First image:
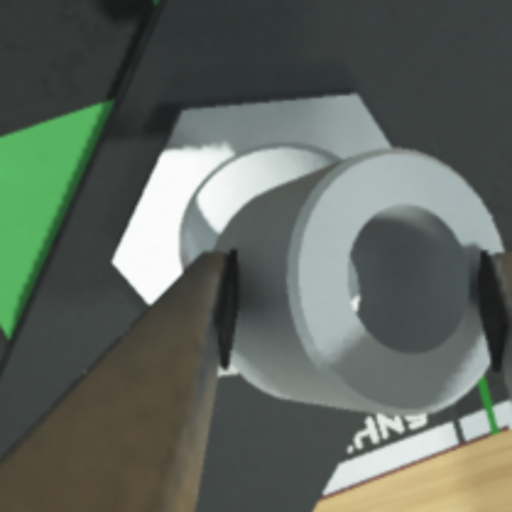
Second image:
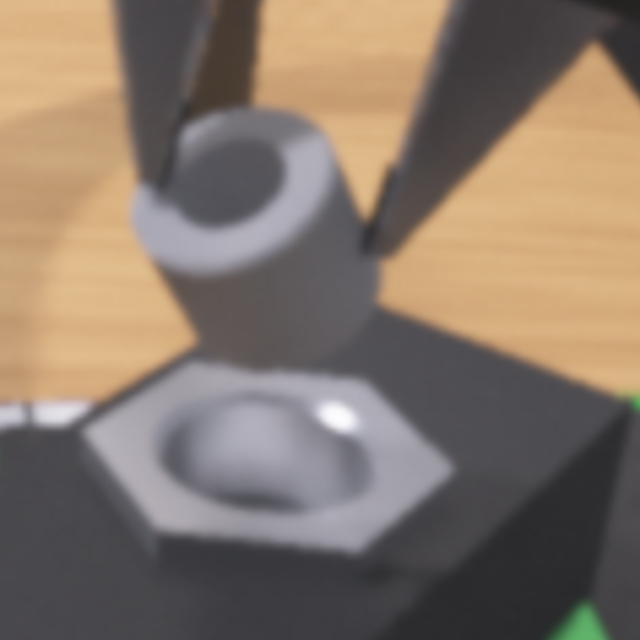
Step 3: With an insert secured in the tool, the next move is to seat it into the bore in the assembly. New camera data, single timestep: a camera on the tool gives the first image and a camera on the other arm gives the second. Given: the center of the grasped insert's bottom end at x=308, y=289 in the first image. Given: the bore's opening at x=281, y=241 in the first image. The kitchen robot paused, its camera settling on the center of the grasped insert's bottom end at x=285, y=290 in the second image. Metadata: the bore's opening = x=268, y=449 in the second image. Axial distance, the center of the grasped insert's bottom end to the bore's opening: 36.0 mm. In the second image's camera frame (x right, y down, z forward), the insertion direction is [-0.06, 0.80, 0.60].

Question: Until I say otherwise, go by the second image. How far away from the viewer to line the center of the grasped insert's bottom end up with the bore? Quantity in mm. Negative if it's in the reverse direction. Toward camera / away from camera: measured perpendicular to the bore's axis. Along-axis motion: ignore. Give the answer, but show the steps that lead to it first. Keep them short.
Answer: The second image: leading end at x=285, y=290, bore at x=268, y=449
The first image: leading end at x=308, y=289, bore at x=281, y=241
Let g be the gap along the axis, d the offset away from the second image's camera, and s the offset to the right in the second image
s ≈ 0.0 mm
In the second image it looks 27.4 mm out along the axis: 0.86 g + 0.52 d = 27.4
In the first image it looks 8.6 mm out along the axis: 0.4 g + 0.89 d - 0.21 s = 8.6
Solving: g = 35.7 mm, d = -6.4 mm
Final answer: 6.4
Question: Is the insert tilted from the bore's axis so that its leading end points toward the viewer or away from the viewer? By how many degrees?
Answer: away, 26 degrees
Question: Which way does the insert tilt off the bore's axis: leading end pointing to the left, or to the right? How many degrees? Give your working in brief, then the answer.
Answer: Leading end at x=285, y=290
20 mm back along its center line: x=247, y=216
If it were straight, that would be at x=295, y=182
The difference has a component of 44.4 px to the left
At about 6.13 px/mm, that's 44.4 / 6.13 = 7.2 mm
Its back end leans asin(7.2 / 20) = 21° that way, so its leading end points to the right
Final answer: right, 21 degrees
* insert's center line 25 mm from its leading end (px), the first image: x=396, y=279
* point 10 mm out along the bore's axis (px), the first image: x=288, y=261
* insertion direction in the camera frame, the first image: [-0.18, -0.31, 0.93]
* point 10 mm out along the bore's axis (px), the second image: x=273, y=402
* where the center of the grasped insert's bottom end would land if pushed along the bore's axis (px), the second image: x=267, y=468
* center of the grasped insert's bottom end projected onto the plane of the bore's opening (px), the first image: x=279, y=211
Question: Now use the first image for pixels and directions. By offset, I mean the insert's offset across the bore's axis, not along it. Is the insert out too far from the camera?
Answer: No
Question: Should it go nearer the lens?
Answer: No
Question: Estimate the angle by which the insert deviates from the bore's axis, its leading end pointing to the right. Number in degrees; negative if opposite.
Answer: -27
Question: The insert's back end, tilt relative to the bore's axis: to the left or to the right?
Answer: right
